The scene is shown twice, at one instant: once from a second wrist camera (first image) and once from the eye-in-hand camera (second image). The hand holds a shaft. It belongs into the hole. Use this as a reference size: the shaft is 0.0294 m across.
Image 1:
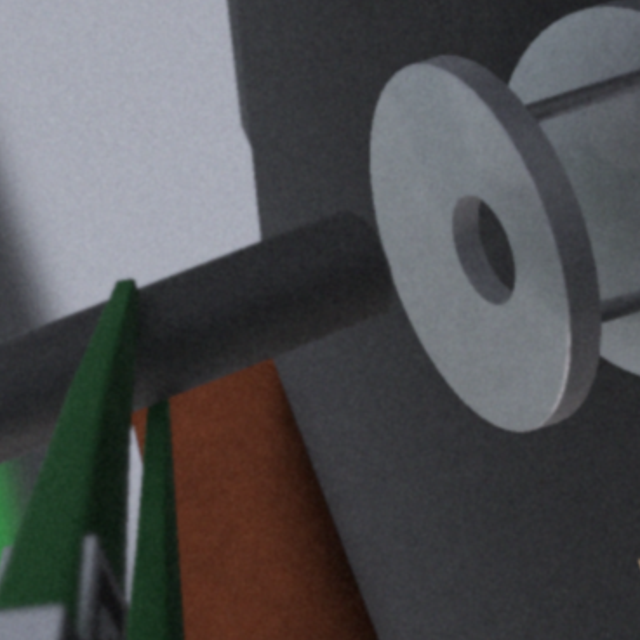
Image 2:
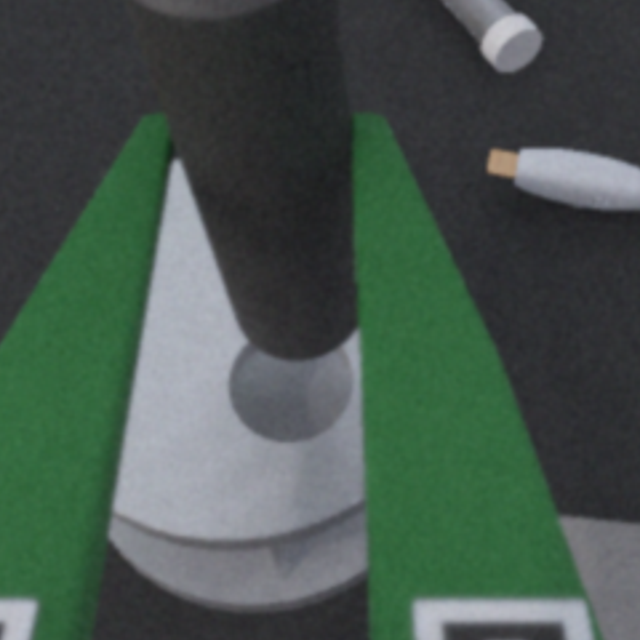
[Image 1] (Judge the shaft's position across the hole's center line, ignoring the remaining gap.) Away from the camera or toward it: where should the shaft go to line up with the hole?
Toward it

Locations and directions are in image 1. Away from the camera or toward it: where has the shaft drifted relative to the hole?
Away from it

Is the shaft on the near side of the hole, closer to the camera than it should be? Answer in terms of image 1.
No

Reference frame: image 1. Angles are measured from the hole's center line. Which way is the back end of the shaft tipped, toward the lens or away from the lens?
Toward the lens

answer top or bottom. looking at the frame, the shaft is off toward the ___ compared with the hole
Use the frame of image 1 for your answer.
top

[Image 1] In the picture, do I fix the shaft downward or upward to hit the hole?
Fix it downward in the picture.

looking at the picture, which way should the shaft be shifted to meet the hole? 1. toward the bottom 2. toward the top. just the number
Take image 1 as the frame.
1

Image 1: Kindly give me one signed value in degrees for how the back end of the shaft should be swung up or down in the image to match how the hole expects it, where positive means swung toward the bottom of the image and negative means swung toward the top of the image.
-4°

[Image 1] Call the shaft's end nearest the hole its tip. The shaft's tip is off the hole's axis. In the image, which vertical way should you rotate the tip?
Down

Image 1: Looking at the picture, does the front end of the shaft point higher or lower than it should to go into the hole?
higher
